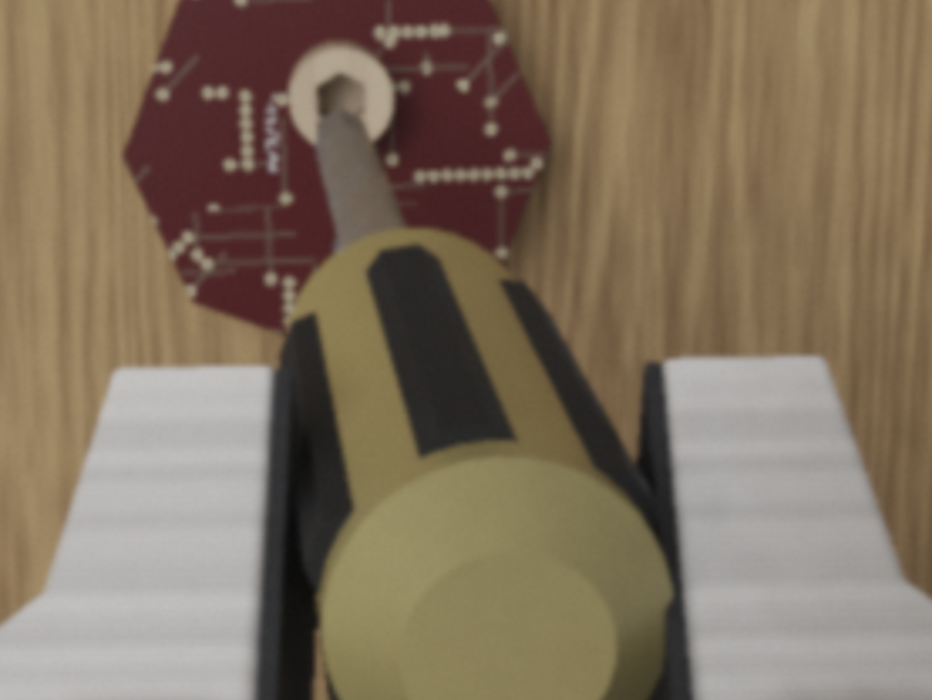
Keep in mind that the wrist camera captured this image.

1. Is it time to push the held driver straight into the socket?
No. Tilt the held driver's back end 2.7° toward the top of the picture, pivoting on its leading end. Shift the held driver 1 mm right. Then guide it straight in.
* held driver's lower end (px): (340, 133)
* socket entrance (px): (341, 100)
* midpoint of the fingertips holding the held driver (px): (470, 483)
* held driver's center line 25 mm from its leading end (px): (360, 196)
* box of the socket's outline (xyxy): [316, 74, 365, 126]
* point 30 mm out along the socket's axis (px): (352, 146)
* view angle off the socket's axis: 7.8°
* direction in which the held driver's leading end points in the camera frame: [-0.09, -0.28, 0.96]
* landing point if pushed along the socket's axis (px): (332, 99)
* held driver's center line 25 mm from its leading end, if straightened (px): (349, 181)
